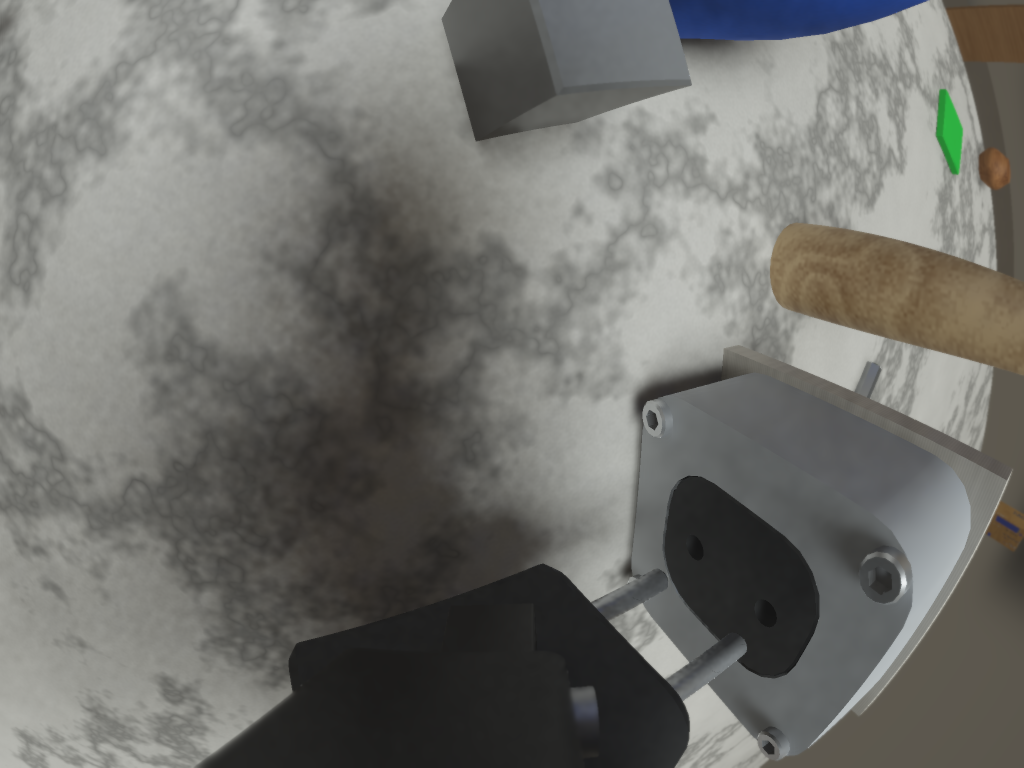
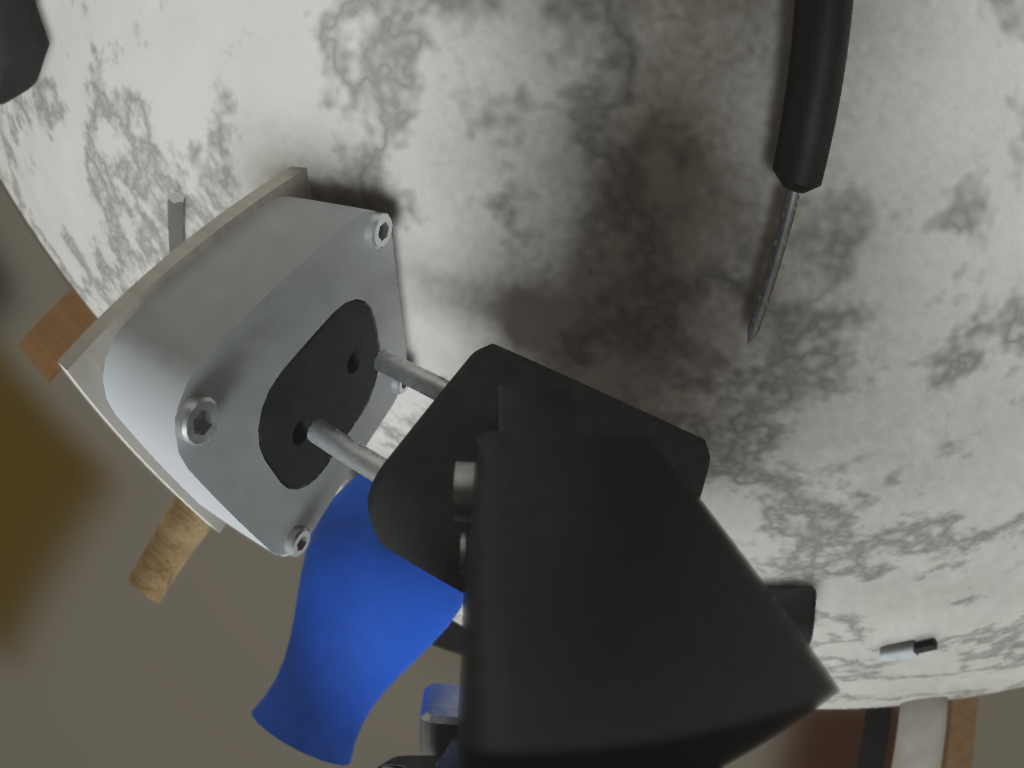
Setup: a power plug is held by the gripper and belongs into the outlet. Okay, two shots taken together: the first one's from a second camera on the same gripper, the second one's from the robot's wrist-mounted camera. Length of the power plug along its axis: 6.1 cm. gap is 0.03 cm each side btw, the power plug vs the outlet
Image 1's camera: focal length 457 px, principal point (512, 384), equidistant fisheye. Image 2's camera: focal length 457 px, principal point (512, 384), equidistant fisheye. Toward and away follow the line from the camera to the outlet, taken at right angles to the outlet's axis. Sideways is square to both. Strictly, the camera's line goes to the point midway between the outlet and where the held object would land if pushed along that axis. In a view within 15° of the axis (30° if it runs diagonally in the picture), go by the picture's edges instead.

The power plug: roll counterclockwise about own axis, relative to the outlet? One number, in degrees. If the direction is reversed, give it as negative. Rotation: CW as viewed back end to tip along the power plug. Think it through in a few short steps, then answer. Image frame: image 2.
Across its tip, its midline runs from (306, 437) to (385, 352)
Matched to the outlet, that would run from (306, 437) to (385, 352)
So it's rolled about 0°
So: 0
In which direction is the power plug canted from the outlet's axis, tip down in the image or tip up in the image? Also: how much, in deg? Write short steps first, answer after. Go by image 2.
Tip at (347, 392)
20 mm back along its center line: (438, 442)
If it were straight, that would be at (445, 429)
The difference has a component of 14.1 px down in the image
At about 5.97 px/mm, that's 14.1 / 5.97 = 2.4 mm
Its back end leans asin(2.4 / 20) = 7° that way, so its tip points up in the image
So: Up, 7°
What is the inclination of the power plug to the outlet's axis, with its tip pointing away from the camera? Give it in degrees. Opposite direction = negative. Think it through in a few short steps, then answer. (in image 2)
If it were straight, the power plug would be seen about 61° from end-on
It's seen about 59° from end-on
Its back end leans 61 - 59 = 2° closer to the camera, so its tip points farther from the camera
So: 2
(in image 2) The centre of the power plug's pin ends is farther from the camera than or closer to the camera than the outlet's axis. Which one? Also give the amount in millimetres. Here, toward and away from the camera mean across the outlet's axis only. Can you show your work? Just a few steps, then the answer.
Image 2: tip at (347, 392), outlet at (328, 395)
Image 1: tip at (698, 609), outlet at (728, 578)
Let g be the gap along the axis, d the offset away from image 2's camera, and s the offset downward in image 2
s ≈ -1.9 mm
In image 2 it looks 3.0 mm out along the axis: 0.86 g + 0.52 d + 0.01 s = 3.0
In image 1 it looks 2.2 mm across the axis (down is positive): -0.88 d + 0.48 s = 2.2
Solving: g = 5.6 mm, d = -3.5 mm
So: Closer, 3.5 mm
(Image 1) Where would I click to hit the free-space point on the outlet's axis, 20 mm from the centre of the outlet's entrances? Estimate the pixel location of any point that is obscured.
(628, 628)
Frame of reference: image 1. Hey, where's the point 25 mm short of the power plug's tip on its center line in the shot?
(572, 683)
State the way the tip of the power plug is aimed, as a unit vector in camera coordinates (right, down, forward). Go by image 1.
[0.89, -0.21, 0.41]
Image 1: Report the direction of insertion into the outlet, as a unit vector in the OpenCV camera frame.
[0.94, -0.19, 0.29]
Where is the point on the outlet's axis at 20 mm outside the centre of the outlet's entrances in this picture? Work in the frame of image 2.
(418, 431)
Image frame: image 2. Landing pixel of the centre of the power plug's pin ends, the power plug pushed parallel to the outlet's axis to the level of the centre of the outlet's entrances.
(323, 382)
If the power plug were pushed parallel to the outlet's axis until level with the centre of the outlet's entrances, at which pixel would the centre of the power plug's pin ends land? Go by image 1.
(723, 595)
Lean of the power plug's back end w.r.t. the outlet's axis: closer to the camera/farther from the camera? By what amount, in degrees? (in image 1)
Closer, 5°
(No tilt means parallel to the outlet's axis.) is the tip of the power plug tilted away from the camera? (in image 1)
yes
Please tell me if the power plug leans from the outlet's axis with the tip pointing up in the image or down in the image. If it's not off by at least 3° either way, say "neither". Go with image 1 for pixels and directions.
Up
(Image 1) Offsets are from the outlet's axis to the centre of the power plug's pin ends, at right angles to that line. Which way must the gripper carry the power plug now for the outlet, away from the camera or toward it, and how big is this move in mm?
Toward the camera, 3.4 mm.
